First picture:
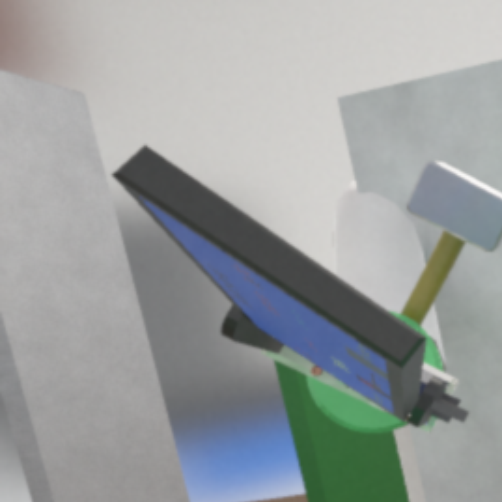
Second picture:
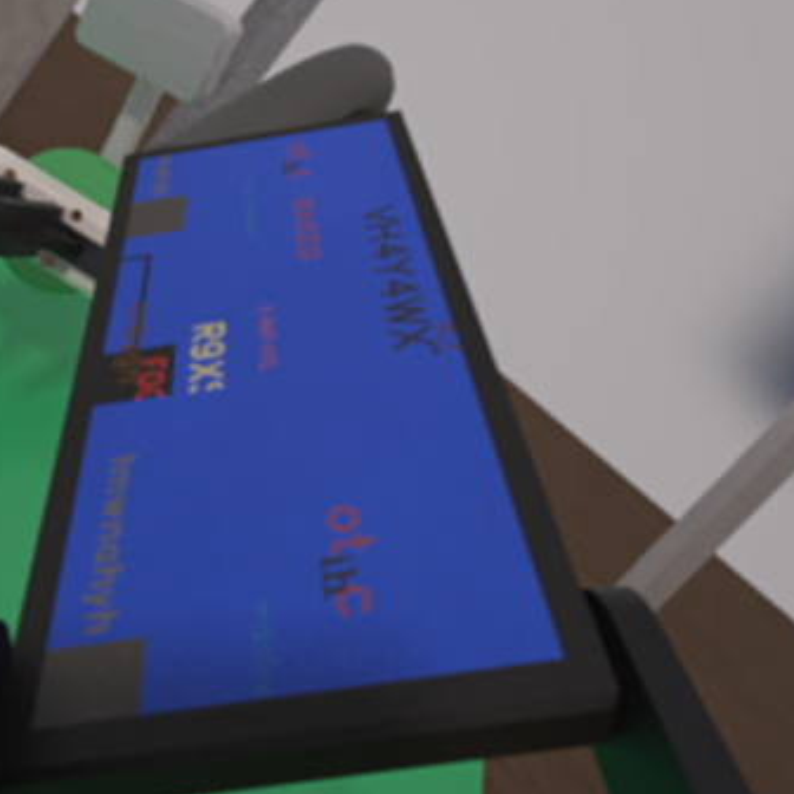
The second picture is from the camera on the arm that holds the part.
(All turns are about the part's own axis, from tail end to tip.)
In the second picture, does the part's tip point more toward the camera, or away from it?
away
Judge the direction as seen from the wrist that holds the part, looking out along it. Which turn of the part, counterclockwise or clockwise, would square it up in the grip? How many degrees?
clockwise, 8 degrees
